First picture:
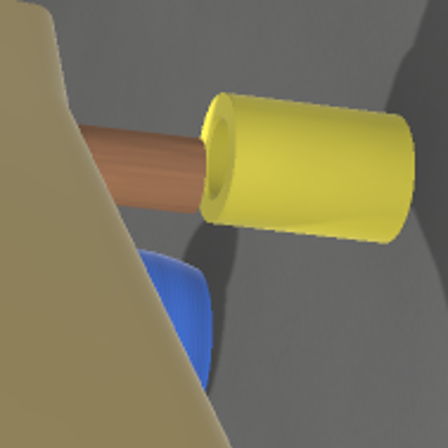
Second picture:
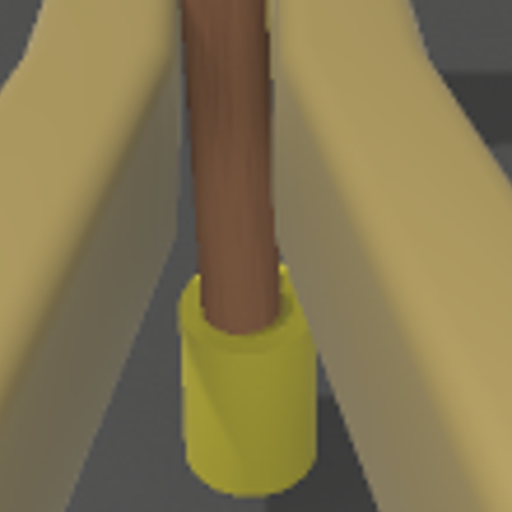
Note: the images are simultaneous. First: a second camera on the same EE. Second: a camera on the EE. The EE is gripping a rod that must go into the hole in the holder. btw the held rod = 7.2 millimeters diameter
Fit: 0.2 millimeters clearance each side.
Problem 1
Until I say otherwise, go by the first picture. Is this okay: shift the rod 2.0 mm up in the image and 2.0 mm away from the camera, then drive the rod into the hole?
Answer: Not yet. Swing the rod's rear end 2 degrees towards the camera, pivoting on its leading end. Then make that move, and guide it straight in.
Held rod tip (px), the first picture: (196, 175)
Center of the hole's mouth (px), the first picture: (215, 157)
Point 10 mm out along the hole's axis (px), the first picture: (115, 145)
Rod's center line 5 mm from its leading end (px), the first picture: (145, 170)
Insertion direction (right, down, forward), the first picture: [0.98, 0.13, 0.15]
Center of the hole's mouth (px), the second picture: (248, 305)
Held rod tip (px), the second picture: (241, 307)
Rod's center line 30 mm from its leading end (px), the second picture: (225, 25)
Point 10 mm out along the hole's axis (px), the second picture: (246, 219)
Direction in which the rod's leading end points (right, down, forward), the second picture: [0.04, 0.88, 0.47]
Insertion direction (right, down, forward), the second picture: [0.01, 0.87, 0.49]
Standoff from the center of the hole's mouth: 2.3 mm
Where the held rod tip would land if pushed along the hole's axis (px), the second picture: (242, 326)
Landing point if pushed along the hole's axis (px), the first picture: (219, 178)
